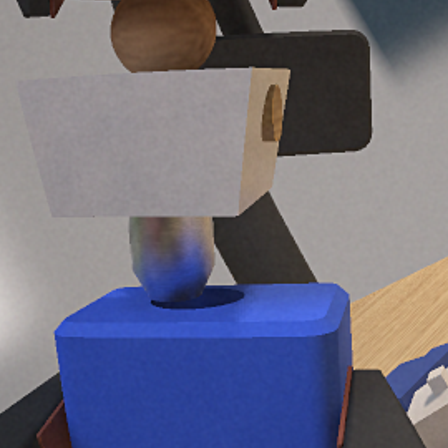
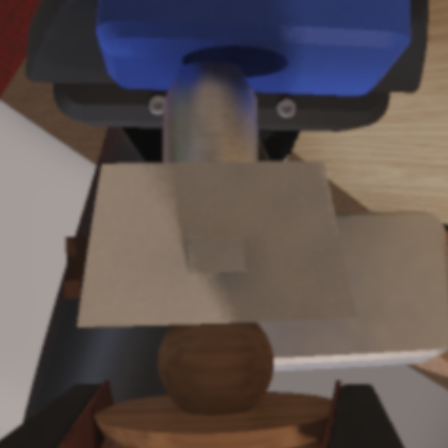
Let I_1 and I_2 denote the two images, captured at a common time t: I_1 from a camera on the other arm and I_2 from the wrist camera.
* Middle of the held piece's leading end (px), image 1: (175, 294)
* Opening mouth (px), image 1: (197, 298)
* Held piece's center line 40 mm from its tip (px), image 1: (163, 34)
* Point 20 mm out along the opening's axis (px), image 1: (188, 170)
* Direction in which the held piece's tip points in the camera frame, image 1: [0.00, 0.98, 0.21]
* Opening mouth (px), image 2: (235, 62)
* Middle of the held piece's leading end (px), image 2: (210, 68)
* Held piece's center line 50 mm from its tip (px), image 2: (219, 428)
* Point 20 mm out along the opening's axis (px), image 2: (232, 204)
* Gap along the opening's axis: 0.8 mm
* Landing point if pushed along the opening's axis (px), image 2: (210, 63)
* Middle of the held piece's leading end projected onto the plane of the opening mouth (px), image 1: (176, 299)
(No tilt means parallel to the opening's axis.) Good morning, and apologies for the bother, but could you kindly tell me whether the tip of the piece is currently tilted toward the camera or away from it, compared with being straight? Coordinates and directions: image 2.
Toward
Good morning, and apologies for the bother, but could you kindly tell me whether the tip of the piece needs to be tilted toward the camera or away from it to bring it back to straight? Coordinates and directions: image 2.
Away
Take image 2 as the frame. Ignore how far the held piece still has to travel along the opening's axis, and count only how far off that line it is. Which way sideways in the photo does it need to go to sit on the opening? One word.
right
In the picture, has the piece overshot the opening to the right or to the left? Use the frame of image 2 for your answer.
It has overshot to the left.
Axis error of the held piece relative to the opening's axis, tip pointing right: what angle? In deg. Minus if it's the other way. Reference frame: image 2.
-2
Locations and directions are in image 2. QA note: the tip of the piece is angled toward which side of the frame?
Left
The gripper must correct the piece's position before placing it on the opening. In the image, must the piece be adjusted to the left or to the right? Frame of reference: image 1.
To the right
